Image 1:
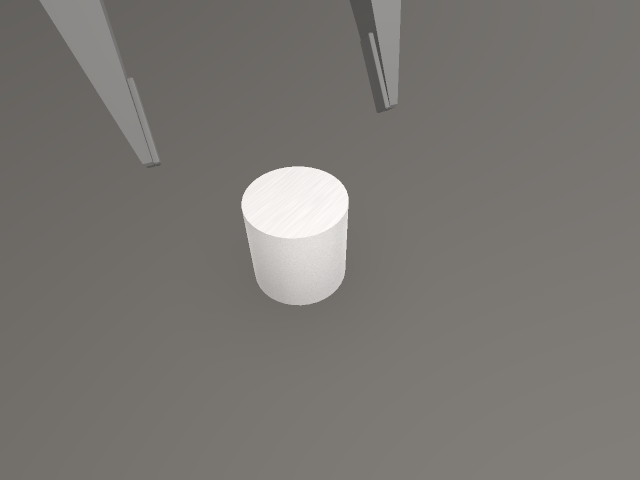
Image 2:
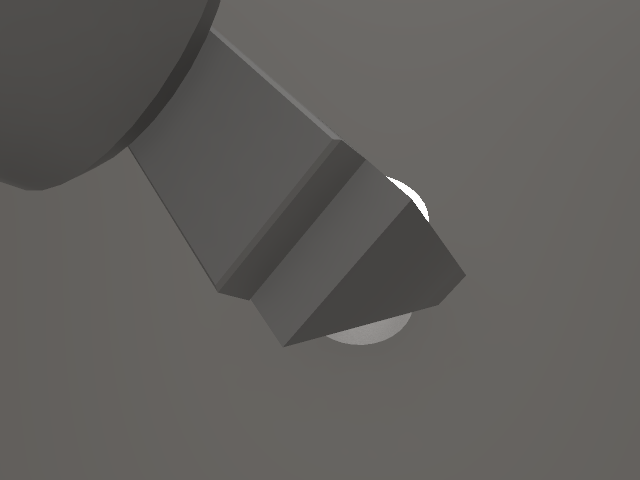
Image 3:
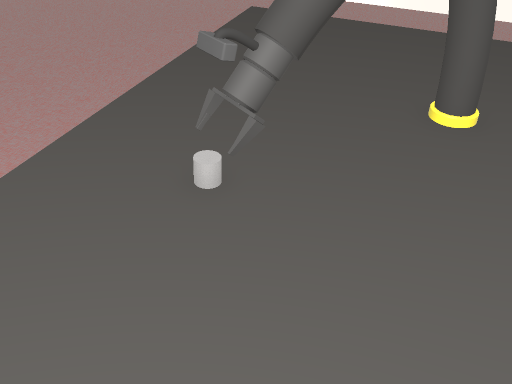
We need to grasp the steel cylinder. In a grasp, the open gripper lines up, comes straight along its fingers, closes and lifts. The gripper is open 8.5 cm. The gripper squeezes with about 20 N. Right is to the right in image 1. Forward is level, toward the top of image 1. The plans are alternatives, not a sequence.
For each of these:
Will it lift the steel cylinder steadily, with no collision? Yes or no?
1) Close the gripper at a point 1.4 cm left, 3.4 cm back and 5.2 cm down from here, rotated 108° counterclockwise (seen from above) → No
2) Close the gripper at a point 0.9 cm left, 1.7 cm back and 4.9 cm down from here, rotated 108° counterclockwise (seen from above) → No
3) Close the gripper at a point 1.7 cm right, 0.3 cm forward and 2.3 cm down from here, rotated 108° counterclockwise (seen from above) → No
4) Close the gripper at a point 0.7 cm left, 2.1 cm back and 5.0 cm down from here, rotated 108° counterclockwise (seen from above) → No
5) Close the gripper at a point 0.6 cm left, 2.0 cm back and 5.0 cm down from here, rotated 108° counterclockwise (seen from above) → No
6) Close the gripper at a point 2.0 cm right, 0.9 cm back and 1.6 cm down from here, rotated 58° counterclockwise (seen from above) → No
